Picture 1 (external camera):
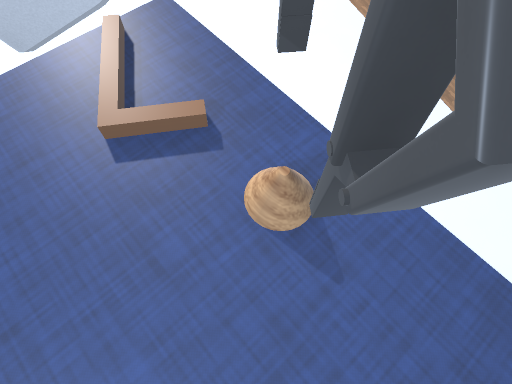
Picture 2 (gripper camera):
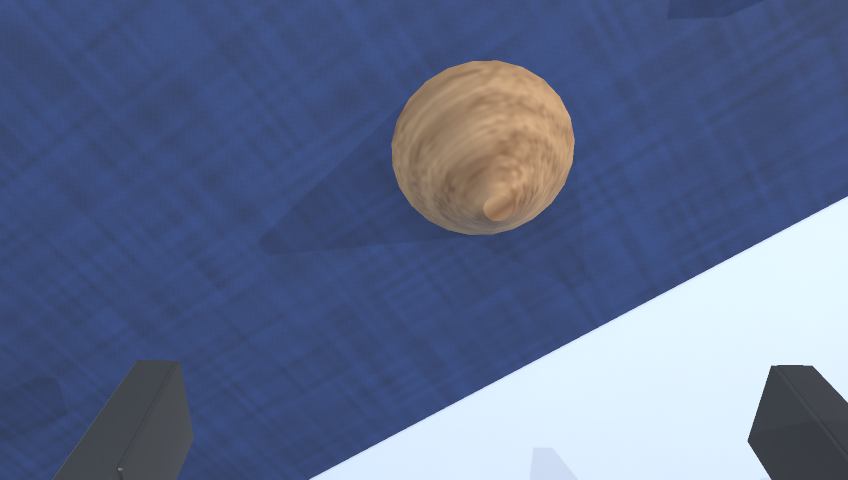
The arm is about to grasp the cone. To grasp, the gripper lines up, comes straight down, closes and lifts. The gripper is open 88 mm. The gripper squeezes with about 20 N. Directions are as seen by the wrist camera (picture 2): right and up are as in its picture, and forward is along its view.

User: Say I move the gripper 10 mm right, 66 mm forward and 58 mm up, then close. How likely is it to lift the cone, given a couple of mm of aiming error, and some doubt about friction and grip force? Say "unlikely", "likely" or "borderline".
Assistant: unlikely
